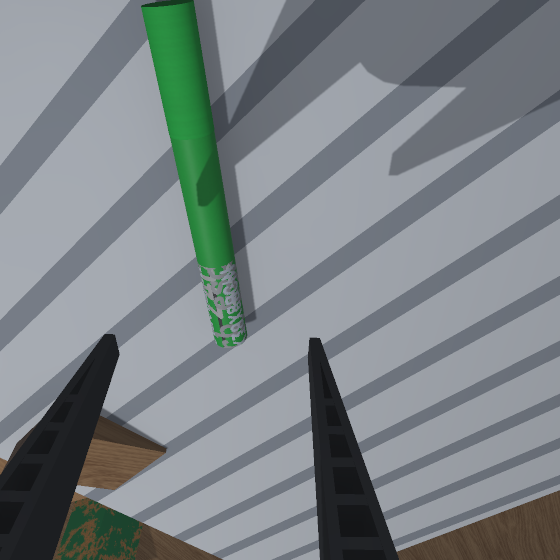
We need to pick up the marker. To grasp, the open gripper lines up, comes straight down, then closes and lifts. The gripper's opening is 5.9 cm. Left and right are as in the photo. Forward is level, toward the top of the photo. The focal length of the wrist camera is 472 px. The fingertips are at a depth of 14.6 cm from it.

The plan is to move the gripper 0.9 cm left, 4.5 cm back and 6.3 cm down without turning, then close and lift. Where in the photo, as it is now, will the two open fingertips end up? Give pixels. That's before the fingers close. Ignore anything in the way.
(154, 319) and (279, 321)

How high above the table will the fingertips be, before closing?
0.7 cm

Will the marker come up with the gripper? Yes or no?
Yes

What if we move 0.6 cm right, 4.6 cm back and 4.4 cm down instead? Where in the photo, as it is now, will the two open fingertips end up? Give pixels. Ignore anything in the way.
(180, 351) and (314, 353)

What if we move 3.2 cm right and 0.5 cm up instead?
(219, 354) and (414, 357)
